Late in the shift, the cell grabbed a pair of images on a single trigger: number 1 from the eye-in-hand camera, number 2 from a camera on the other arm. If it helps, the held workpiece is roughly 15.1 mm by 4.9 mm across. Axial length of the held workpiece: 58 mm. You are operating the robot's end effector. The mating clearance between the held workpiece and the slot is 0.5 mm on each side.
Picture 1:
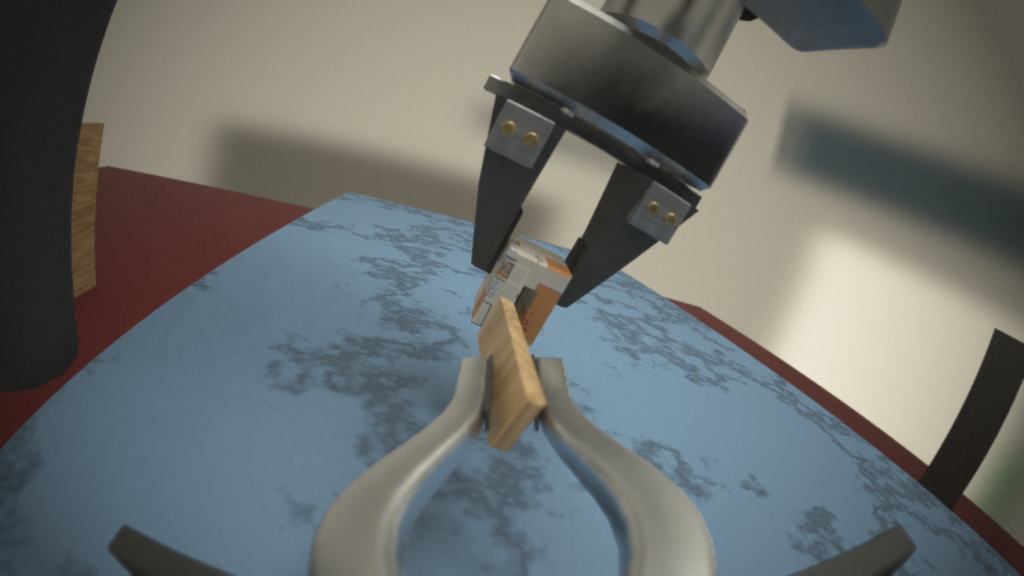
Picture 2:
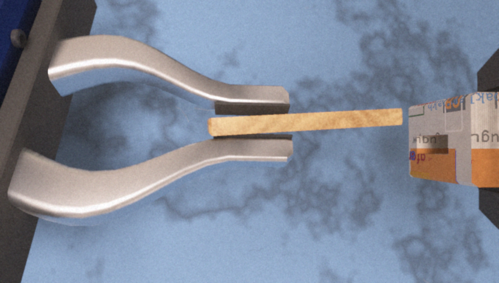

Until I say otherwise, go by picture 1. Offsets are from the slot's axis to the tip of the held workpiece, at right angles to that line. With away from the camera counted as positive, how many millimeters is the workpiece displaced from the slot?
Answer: -2.2 mm
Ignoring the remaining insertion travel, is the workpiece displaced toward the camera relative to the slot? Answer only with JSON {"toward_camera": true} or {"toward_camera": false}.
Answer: {"toward_camera": true}
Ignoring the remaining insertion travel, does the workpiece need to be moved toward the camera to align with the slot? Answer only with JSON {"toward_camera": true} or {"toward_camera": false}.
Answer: {"toward_camera": false}
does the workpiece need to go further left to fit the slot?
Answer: no
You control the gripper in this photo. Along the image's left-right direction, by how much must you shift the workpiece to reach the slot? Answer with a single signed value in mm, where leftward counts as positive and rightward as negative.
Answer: -9.2 mm
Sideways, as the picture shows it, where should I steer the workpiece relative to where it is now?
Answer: Further right
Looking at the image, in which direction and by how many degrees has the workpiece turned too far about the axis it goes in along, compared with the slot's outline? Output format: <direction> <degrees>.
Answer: clockwise 5
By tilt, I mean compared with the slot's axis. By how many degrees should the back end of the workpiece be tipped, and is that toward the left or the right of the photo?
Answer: 5°, toward the left.
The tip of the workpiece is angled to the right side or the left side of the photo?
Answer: It is angled to the left side.
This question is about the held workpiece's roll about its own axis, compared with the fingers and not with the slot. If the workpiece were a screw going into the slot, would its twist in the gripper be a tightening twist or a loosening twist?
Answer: It would be a tightening twist of 32 degrees.
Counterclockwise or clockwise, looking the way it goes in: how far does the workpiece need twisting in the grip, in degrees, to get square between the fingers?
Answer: counterclockwise, 32 degrees
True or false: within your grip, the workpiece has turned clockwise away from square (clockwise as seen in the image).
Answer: True
